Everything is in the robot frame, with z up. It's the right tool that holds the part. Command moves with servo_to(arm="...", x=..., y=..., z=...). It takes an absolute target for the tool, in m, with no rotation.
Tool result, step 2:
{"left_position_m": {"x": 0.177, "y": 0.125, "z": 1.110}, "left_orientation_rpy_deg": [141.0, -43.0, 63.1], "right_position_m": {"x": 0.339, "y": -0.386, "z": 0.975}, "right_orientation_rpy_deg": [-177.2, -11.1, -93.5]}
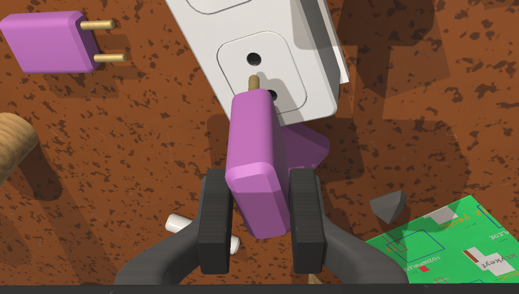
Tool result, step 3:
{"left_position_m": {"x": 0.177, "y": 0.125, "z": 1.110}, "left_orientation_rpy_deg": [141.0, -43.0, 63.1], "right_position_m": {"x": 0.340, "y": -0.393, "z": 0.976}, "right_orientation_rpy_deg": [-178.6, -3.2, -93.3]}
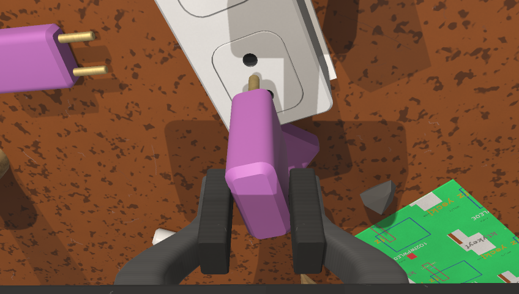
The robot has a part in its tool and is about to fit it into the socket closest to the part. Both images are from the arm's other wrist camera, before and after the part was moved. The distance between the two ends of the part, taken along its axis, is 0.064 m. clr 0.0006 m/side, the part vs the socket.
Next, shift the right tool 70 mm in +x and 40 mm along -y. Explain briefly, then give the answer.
Now at {"x": 0.340, "y": -0.393, "z": 0.976}
Move by {"x": 0.070, "y": -0.040, "z": 0.000}
x: 0.340 + 0.070 = 0.410
y: -0.393 - 0.040 = -0.433
z: 0.976 + 0.000 = 0.976
Answer: servo_to(arm="right", x=0.410, y=-0.433, z=0.976)
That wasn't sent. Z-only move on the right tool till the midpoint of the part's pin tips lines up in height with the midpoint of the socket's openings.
servo_to(arm="right", x=0.340, y=-0.393, z=0.964)
